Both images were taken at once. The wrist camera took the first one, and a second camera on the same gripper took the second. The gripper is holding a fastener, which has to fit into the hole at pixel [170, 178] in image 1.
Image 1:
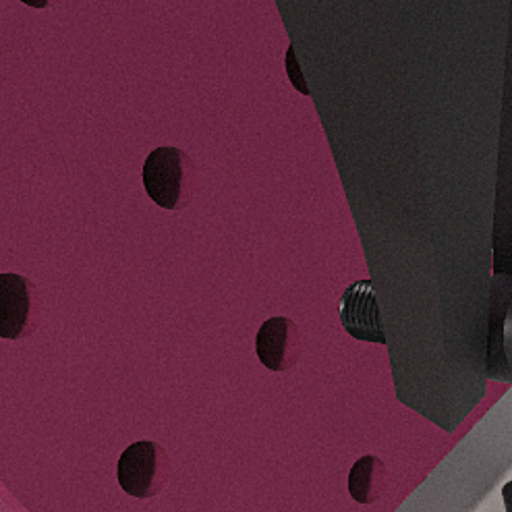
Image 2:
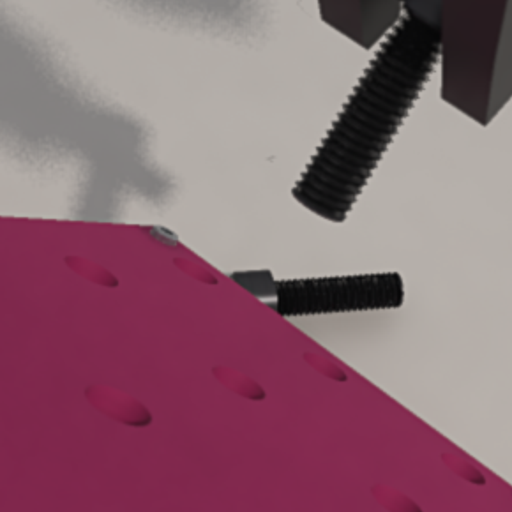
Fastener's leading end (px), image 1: [362, 309]
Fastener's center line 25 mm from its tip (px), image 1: [488, 325]
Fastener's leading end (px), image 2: [317, 206]
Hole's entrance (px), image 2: [118, 405]
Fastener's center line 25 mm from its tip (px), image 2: [419, 37]
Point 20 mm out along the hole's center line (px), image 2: [201, 262]
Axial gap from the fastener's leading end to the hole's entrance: 2.91 cm
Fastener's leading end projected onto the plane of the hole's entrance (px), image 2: [205, 393]
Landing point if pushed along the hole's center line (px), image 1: [238, 292]
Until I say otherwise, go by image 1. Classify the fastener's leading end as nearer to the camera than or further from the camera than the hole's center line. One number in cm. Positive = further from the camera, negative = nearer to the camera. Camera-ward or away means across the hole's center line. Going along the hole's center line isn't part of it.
1.09
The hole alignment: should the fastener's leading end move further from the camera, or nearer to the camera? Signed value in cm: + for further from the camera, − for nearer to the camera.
-1.09
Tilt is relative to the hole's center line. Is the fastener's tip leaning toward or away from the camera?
It's leaning away from the camera.
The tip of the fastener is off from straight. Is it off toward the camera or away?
away
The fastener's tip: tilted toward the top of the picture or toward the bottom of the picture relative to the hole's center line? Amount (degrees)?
Down, 0.6°
